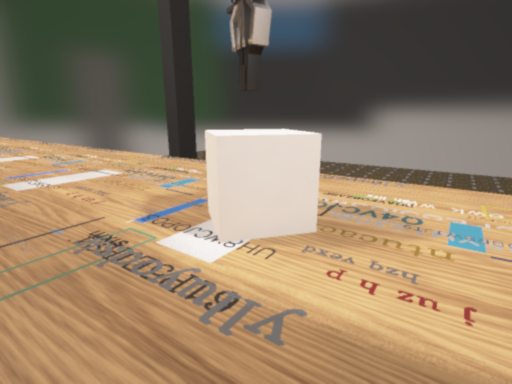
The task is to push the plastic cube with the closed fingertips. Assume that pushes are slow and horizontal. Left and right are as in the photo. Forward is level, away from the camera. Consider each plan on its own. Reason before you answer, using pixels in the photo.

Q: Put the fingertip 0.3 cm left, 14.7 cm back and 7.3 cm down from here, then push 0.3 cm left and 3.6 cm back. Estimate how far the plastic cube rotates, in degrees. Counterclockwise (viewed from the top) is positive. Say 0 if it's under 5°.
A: Center of mass: (256, 177)
Path: (242, 169) to (235, 179)
Looking along the push, its line passes 1.6 cm right of the center of mass.
Pushing on the right turns it counterclockwise.
Answer: 19

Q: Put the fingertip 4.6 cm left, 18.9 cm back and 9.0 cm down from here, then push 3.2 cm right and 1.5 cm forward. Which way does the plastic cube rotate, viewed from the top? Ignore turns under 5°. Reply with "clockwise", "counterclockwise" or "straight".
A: Center of mass: (256, 177)
Path: (179, 205) to (226, 198)
Looking along the push, its line passes 2.8 cm left of the center of mass.
Pushing on the left turns it clockwise.
Answer: clockwise

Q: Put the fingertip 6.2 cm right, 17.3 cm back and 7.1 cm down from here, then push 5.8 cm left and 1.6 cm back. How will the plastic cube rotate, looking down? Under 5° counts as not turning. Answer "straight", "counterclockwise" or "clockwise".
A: Center of mass: (256, 177)
Path: (330, 173) to (251, 177)
Looking along the push, its line passes 0.6 cm right of the center of mass.
Pushing on the right turns it counterclockwise.
Answer: counterclockwise
